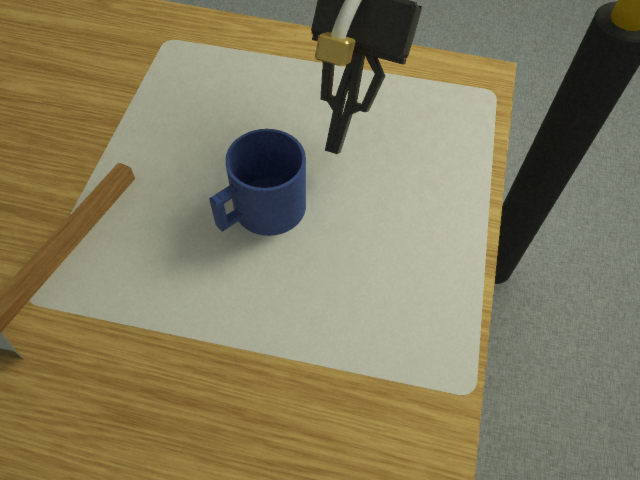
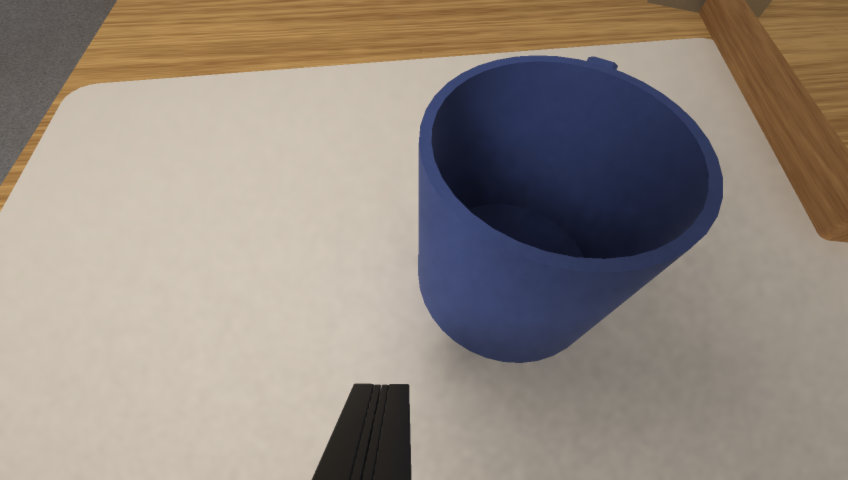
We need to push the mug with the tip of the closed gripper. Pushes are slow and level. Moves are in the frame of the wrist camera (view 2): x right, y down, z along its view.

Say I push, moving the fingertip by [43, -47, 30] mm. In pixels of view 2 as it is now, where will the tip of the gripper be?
[512, 239]

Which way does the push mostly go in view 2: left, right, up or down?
up

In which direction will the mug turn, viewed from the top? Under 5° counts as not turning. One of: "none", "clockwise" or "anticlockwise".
none

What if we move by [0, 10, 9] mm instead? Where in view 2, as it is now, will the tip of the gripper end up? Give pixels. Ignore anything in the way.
[384, 431]

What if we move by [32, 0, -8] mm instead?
[506, 429]
